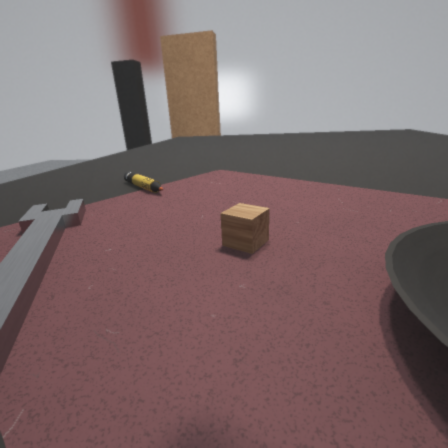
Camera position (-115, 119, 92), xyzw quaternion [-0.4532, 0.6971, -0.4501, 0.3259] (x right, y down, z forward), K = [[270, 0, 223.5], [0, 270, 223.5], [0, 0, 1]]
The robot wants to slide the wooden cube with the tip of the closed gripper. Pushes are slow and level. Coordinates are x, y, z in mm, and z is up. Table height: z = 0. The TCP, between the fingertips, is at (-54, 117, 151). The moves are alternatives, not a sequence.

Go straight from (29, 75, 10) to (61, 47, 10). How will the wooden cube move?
It slides, and turns clockwise by about 25° (seen from above).

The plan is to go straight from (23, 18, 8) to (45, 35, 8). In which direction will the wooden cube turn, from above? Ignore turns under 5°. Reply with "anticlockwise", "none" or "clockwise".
none

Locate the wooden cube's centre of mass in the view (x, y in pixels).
(245, 227)

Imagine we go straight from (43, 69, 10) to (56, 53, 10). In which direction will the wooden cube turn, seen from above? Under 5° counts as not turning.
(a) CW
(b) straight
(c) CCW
a

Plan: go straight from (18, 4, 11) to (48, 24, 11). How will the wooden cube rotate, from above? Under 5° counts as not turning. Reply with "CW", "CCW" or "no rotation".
CCW

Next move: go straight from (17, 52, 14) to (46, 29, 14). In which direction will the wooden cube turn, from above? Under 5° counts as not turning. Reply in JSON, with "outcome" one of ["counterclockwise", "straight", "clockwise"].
{"outcome": "counterclockwise"}

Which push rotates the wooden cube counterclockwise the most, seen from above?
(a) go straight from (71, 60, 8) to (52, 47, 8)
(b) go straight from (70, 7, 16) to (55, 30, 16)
(a)

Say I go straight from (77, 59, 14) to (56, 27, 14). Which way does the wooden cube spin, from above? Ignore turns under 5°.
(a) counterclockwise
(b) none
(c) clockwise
c

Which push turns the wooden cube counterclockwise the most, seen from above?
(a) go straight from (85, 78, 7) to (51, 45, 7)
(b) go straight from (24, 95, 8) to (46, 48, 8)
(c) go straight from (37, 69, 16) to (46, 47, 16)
(a)
